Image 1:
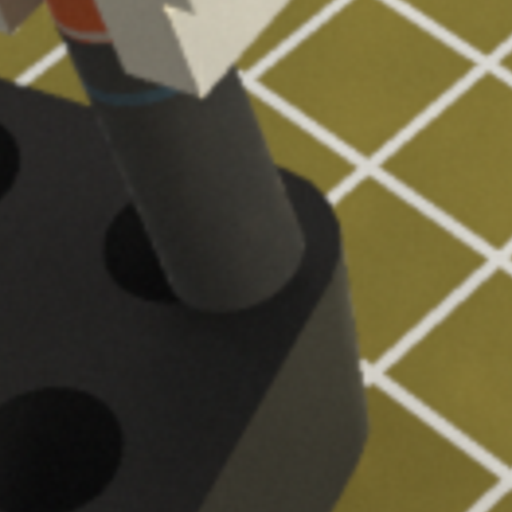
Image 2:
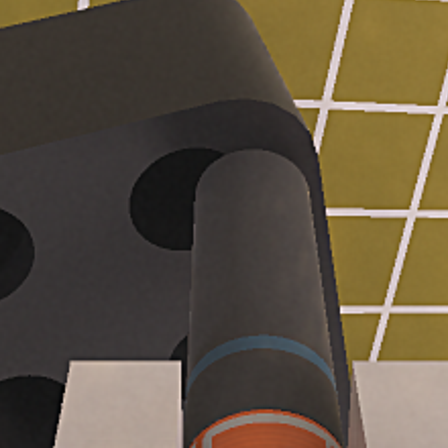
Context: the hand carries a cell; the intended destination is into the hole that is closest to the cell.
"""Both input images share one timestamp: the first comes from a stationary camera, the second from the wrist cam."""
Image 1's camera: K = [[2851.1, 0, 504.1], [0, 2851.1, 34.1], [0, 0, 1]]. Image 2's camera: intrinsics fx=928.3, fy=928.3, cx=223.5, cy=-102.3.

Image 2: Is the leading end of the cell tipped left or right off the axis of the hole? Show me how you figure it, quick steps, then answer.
Leading end at [252, 196]
30 mm back along its center line: [261, 395]
If it were straight, that would be at [323, 389]
The difference has a component of 61.1 px left
At about 10.54 px/mm, that's 61.1 / 10.54 = 5.8 mm
Its tail end leans asin(5.8 / 30) = 11° that way, so its leading end points right
=> right
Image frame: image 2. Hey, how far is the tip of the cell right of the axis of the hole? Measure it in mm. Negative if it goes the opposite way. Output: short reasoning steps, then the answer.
Leading end at [252, 196], hole at [189, 200]
Gap along the axis ≈ 1.4 mm
Pushed straight in, it lands at [249, 189]
Its miss has a component of 60.3 px right
Scale that way ≈ 7.96 px/mm
Offset = 60.3 / 7.96 = 7.6 mm
=> +7.6
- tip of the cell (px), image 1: [237, 261]
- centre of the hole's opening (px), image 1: [176, 242]
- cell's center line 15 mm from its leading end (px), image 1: [195, 160]
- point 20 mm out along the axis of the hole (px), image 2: [221, 317]
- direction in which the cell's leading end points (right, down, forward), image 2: [0.00, -0.33, 0.94]
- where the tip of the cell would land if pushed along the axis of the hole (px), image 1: [239, 269]
